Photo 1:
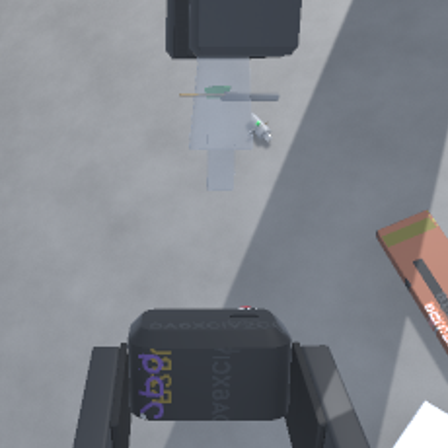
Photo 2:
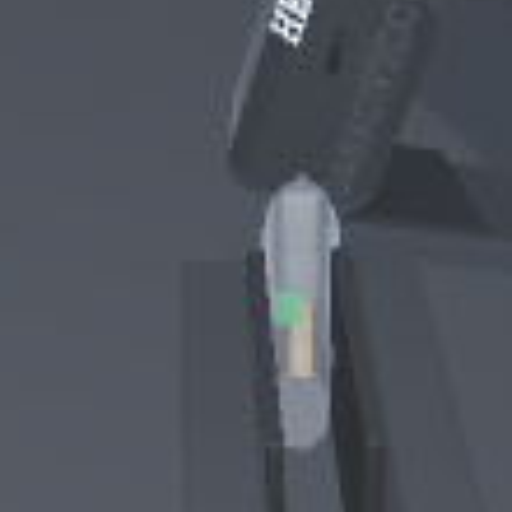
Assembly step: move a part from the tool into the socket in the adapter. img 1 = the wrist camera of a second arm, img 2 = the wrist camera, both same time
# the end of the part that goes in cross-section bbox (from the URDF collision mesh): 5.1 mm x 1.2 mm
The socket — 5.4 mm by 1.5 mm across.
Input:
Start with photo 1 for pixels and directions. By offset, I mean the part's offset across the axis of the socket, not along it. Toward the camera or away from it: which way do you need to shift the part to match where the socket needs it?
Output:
Toward

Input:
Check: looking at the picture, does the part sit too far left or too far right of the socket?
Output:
Too far left
